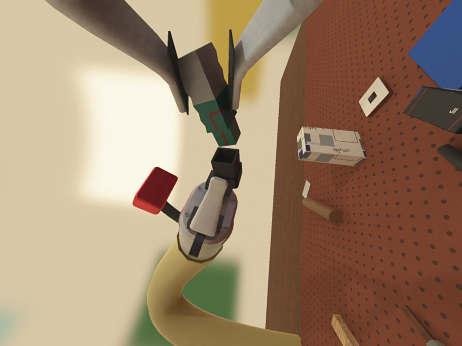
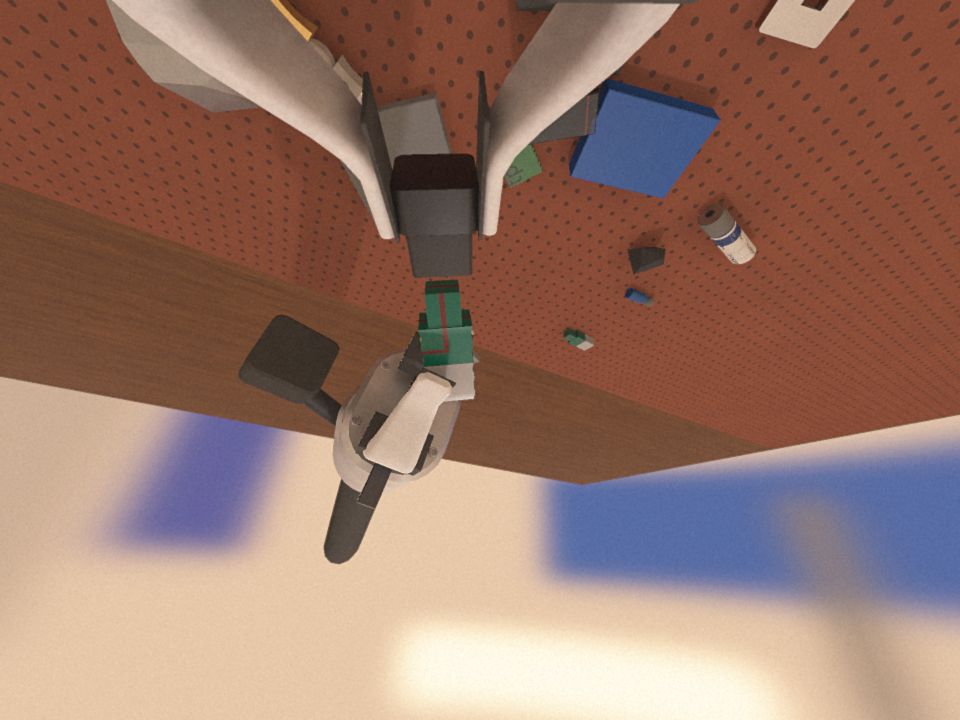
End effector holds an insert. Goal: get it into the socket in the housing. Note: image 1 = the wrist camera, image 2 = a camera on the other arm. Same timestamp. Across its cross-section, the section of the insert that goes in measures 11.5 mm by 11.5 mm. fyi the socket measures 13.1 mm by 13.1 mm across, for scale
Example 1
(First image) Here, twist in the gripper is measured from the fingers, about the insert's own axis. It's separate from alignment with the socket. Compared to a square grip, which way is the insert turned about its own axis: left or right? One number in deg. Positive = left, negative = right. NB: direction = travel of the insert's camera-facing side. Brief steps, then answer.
Across its tip, its midline runs from x=222, y=141 to x=238, y=139
Square in the fingers, that would run from x=222, y=143 to x=238, y=137
So it's rolled about 24° left
Final answer: +24
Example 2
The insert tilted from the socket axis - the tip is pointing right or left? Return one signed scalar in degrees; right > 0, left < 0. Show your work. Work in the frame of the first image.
Tip at x=230, y=140
30 mm back along its center line: x=209, y=90
If it were straight, that would be at x=224, y=88
The difference has a component of 16.0 px left
At about 2.07 px/mm, that's 16.0 / 2.07 = 7.7 mm
Its tail end leans asin(7.7 / 30) = 15° that way, so its tip points right
Final answer: +15
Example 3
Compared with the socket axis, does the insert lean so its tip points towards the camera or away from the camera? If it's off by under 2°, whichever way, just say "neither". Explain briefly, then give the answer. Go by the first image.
If it were straight, the insert would be seen about 54° from end-on
It's seen about 61° from end-on
Its tail end leans 61 - 54 = 7° away from the camera, so its tip points towards the camera
Final answer: Towards
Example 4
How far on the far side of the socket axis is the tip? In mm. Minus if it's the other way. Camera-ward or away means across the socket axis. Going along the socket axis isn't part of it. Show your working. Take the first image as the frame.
The first image: tip at x=230, y=140, socket at x=225, y=155
The second image: tip at x=441, y=286, socket at x=442, y=258
Let g be the gap along the axis, d the offset away from the first image's camera, and s the offset to the right in the first image
s ≈ 4.4 mm
In the first image it looks 8.7 mm out along the axis: 0.76 g + 0.65 d - 0.02 s = 8.7
In the second image it looks -1.1 mm across the axis (right is positive): 0.93 d + 0.38 s = -1.1
Solving: g = 14.1 mm, d = -3.0 mm
Final answer: -3.0
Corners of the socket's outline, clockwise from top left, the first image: x=219, y=148, x=236, y=150, x=232, y=163, x=213, y=160
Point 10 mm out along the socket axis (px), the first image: x=223, y=143
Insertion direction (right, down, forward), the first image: [0.08, 0.67, 0.74]
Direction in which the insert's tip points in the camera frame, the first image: [0.34, 0.69, 0.64]
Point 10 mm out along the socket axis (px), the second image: x=444, y=286
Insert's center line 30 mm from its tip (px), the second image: x=448, y=359
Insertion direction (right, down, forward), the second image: [0.01, -0.62, -0.79]
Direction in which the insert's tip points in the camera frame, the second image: [-0.02, -0.81, -0.58]
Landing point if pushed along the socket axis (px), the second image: x=438, y=249
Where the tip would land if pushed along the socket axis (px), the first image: x=232, y=157
